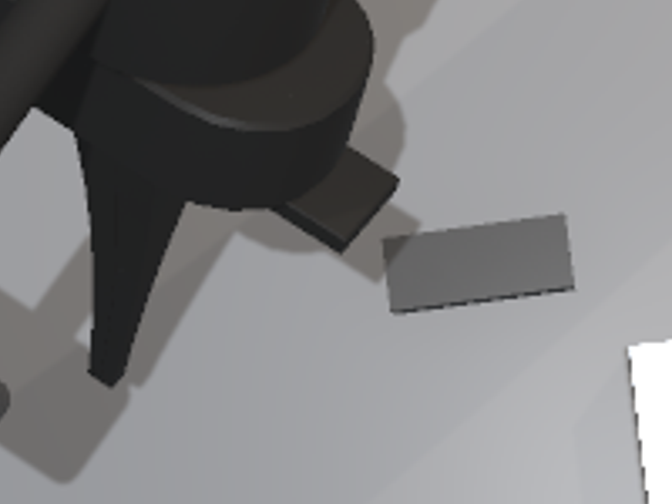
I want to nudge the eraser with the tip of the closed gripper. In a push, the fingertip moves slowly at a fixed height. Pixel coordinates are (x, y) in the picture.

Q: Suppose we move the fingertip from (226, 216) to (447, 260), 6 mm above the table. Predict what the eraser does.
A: It slides along with almost no turn.
